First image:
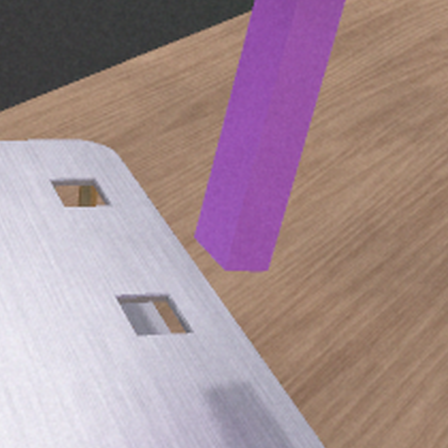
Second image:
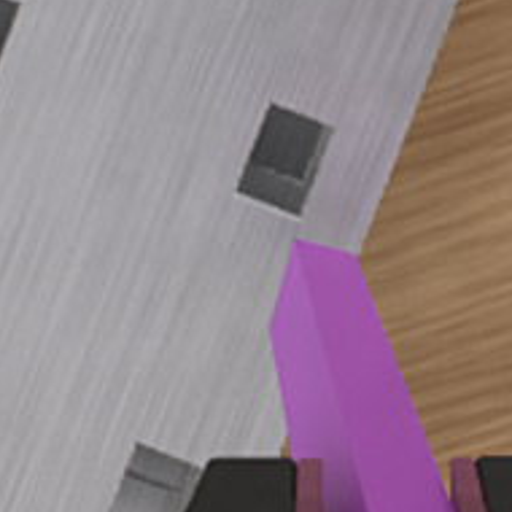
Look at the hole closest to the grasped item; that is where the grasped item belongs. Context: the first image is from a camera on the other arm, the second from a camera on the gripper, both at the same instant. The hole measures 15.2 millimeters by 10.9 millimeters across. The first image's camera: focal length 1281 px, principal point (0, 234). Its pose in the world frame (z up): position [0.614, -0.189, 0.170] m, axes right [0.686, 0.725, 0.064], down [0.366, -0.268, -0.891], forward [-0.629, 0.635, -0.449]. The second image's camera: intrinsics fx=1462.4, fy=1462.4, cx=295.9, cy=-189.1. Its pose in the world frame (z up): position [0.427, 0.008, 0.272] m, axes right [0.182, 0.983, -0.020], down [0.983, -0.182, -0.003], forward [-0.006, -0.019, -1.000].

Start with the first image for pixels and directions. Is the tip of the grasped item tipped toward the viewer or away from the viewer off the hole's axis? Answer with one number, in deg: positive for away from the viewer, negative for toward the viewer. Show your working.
Tip at (229, 256)
30 mm back along its center line: (270, 106)
If it were straight, that would be at (254, 106)
The difference has a component of 3.2 px away from the viewer
At about 1.92 px/mm, that's 3.2 / 1.92 = 1.7 mm
Its rear end leans asin(1.7 / 30) = 3° that way, so its tip points toward the viewer
Answer: -3

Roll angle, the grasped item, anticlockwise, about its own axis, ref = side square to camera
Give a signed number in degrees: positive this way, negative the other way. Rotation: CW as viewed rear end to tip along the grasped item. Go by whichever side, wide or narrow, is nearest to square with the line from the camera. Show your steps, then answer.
Across its tip, its midline runs from (211, 255) to (248, 256)
Square to the camera, that would run from (209, 250) to (250, 261)
So it's rolled about 33° anticlockwise
Answer: +33

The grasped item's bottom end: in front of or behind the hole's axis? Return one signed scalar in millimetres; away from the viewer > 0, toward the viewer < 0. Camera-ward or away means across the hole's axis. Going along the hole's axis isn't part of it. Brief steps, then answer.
The first image: tip at (229, 256), hole at (153, 313)
The second image: tip at (310, 288), hole at (284, 161)
Let g be the gap along the axis, d the offset away from the first image's camera, and s the offset to the right in the first image
s ≈ 12.8 mm
In the first image it looks 12.7 mm out along the axis: 0.87 g + 0.49 d - 0.01 s = 12.7
In the second image it looks 17.3 mm out along the axis: 0.23 g - 0.77 d + 0.6 s = 17.3
Solving: g = 18.6 mm, d = -6.9 mm
Answer: -6.9

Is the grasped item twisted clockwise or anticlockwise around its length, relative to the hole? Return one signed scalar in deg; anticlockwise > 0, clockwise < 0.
+5

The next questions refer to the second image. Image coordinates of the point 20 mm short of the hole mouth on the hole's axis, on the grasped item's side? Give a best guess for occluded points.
(280, 194)

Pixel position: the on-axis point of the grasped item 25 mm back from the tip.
(329, 357)

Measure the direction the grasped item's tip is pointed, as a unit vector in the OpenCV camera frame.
[-0.09, -0.02, 1.00]

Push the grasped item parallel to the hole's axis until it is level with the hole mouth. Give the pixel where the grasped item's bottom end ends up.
(312, 250)

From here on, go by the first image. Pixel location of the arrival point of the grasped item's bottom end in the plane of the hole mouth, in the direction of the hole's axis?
(215, 341)

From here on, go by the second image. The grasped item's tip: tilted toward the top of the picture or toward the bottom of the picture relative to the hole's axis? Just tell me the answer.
Up

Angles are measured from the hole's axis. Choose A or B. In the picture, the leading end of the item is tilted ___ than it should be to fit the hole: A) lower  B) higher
B
